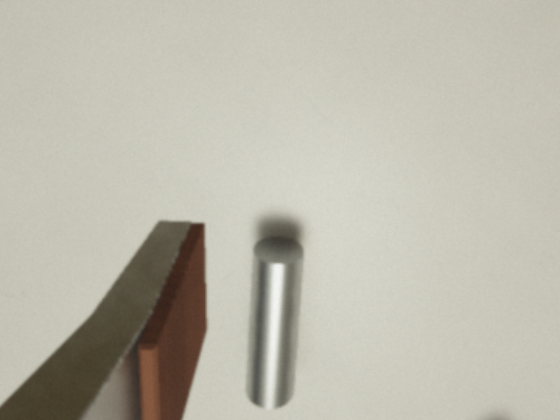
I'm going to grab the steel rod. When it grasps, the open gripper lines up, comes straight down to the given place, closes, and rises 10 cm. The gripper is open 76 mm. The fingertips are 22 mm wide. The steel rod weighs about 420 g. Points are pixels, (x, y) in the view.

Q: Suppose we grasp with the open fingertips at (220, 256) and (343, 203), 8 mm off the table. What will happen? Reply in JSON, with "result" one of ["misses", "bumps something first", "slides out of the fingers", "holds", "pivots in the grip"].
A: {"result": "slides out of the fingers"}
